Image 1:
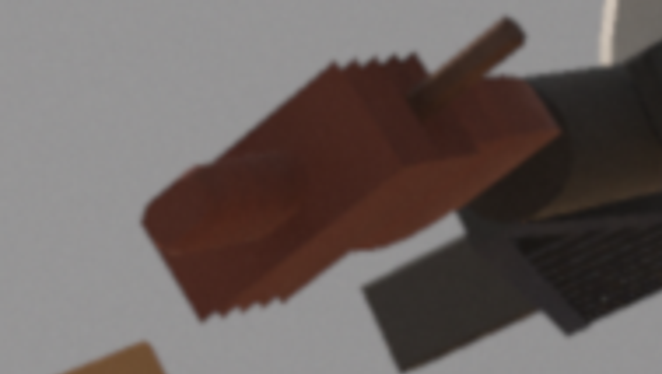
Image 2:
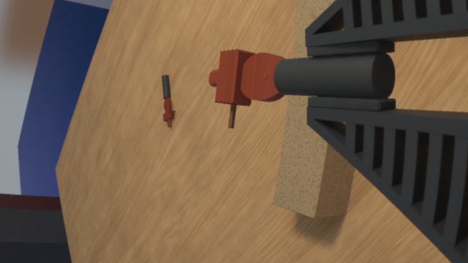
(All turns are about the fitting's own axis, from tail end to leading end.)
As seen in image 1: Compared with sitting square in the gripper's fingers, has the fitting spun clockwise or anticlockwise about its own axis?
anticlockwise
